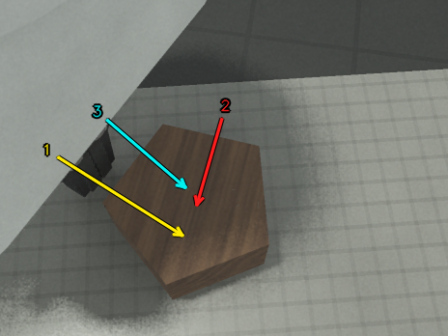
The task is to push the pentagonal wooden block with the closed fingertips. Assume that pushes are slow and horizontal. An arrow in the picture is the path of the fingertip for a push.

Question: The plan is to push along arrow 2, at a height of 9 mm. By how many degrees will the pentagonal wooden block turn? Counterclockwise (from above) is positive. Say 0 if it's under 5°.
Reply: 0
